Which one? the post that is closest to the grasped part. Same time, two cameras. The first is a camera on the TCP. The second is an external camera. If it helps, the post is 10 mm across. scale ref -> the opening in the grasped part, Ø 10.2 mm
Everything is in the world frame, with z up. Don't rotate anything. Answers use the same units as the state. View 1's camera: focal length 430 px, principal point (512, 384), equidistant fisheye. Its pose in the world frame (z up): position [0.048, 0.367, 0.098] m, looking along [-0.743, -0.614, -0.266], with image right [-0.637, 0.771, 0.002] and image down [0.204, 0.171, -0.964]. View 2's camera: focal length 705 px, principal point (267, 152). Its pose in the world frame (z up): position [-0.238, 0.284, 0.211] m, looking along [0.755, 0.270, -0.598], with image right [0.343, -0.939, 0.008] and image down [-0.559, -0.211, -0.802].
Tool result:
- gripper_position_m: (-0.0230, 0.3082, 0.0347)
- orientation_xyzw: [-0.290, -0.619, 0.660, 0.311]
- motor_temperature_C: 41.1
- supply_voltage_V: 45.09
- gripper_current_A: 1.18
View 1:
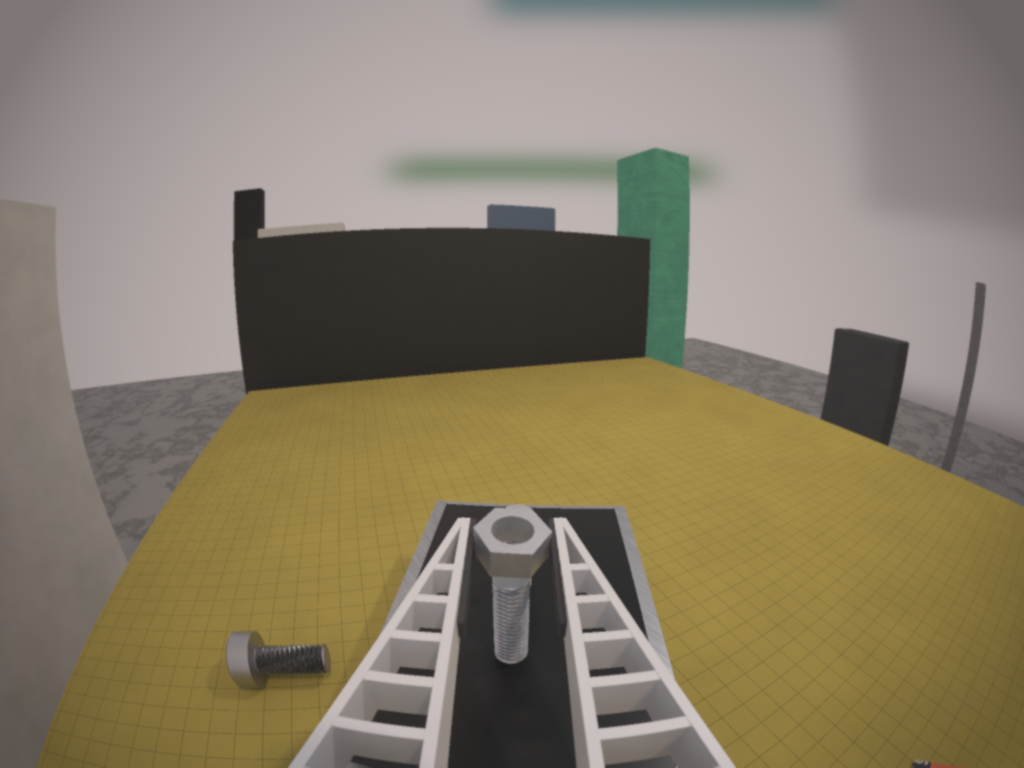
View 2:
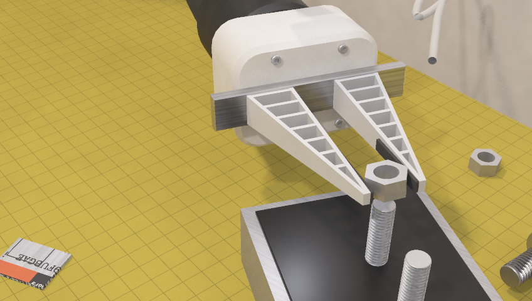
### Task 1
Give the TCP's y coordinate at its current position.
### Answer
0.3082
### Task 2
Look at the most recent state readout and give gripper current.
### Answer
1.18 A
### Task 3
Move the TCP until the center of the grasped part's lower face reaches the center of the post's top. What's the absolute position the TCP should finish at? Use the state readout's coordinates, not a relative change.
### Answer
(-0.0230, 0.3082, 0.0274)
